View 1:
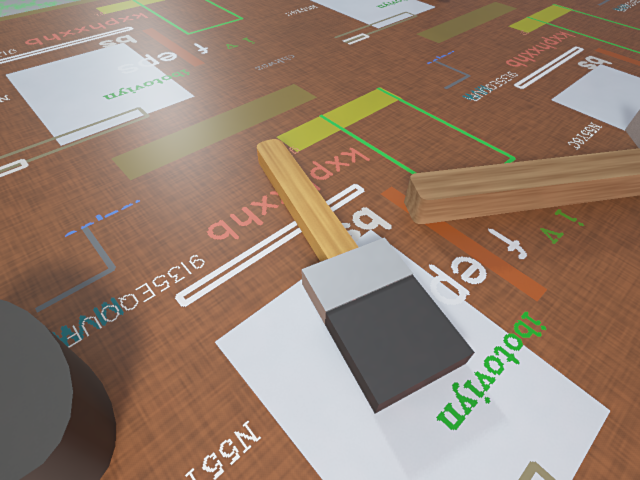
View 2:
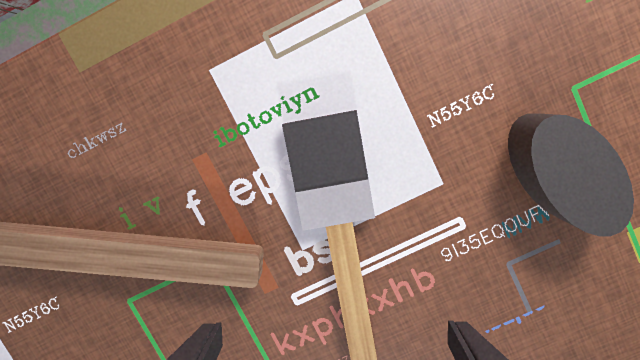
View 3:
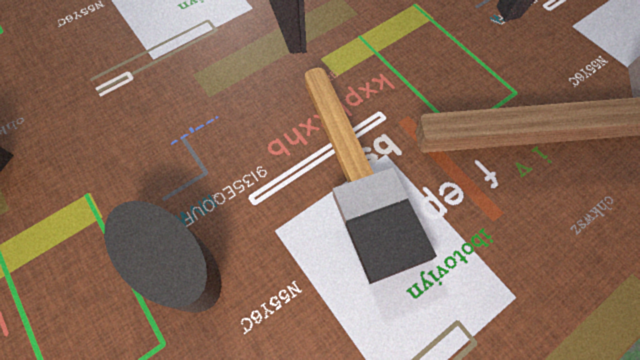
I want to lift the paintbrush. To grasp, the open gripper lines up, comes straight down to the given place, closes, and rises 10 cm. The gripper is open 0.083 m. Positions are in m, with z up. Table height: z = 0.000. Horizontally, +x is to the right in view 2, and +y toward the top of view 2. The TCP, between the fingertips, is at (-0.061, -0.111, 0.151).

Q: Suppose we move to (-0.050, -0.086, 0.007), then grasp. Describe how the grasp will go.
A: It's held firmly, and lifts cleanly.
